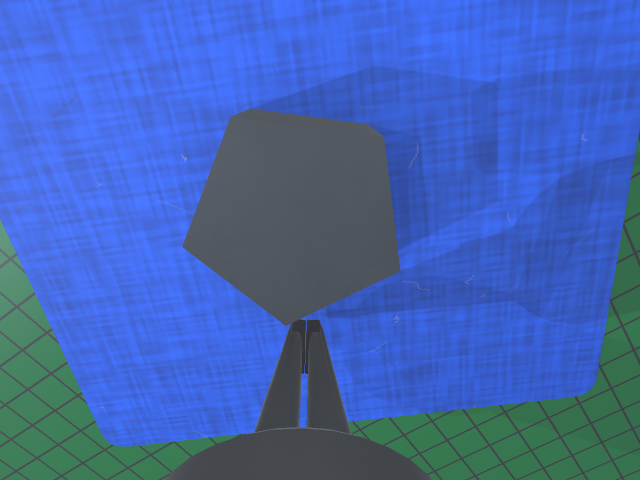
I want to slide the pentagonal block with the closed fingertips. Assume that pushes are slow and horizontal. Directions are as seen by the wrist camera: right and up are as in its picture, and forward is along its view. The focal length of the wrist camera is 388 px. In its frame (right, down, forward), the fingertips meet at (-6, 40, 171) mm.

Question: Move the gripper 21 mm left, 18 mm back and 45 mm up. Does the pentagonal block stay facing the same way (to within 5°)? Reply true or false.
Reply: false
